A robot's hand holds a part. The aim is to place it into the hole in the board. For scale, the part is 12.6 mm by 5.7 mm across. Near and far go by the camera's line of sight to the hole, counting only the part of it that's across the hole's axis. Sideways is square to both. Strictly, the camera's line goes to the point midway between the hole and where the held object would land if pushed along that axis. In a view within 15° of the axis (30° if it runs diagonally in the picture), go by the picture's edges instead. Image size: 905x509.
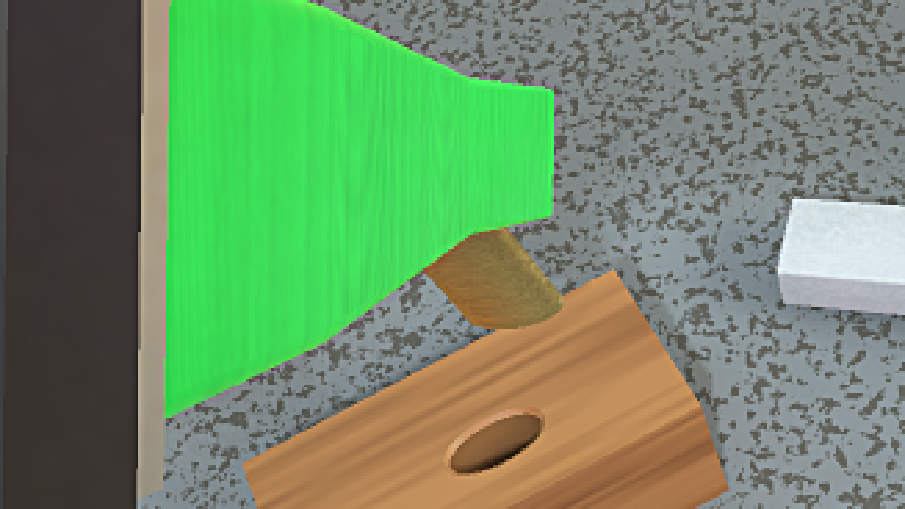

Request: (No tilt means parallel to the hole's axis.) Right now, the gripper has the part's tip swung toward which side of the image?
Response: Right

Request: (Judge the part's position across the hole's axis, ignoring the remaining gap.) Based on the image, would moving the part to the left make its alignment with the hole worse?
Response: No

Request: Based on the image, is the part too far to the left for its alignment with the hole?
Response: No

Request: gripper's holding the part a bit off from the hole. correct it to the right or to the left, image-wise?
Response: to the left

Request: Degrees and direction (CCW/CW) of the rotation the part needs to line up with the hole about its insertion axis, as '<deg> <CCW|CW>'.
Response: 33 CCW

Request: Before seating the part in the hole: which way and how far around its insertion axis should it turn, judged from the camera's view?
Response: counterclockwise 33°

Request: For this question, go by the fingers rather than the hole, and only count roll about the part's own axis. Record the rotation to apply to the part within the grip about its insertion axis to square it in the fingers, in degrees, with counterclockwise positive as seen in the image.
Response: -3°

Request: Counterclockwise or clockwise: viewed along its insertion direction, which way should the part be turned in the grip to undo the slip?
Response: It should be turned clockwise in the grip.

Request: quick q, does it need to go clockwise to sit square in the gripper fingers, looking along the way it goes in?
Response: yes
